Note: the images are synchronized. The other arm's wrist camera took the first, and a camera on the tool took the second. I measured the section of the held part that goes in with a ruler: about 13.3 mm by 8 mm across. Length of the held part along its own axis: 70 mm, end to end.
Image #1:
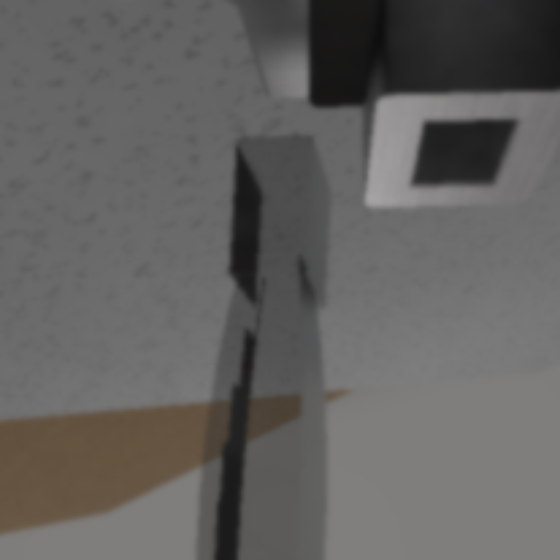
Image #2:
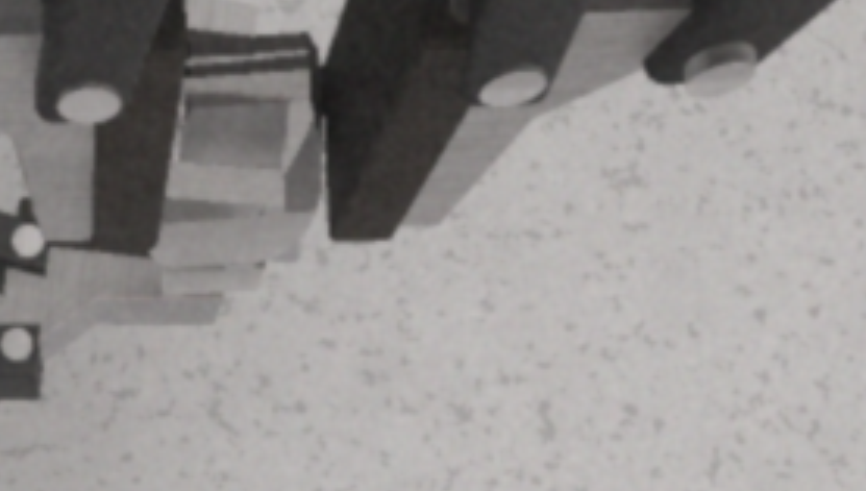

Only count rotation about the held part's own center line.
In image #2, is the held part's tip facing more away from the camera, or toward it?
away
